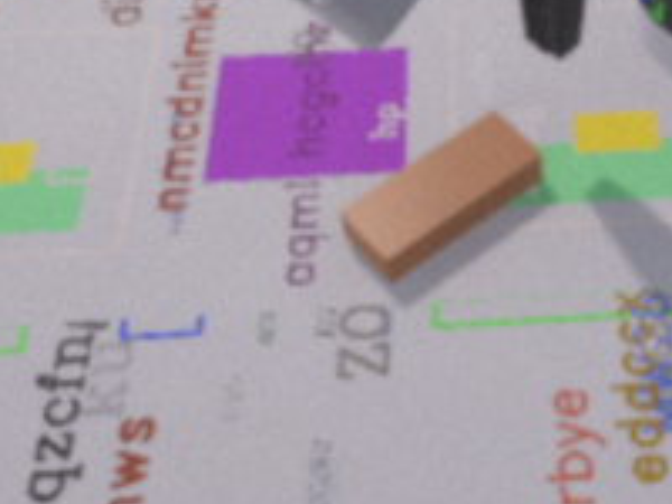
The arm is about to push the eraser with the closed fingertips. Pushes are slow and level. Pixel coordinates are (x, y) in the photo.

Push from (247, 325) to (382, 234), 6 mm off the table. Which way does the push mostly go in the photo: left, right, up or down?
right

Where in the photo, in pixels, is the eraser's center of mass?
(444, 194)

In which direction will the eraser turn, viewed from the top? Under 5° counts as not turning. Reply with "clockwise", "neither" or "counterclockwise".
neither
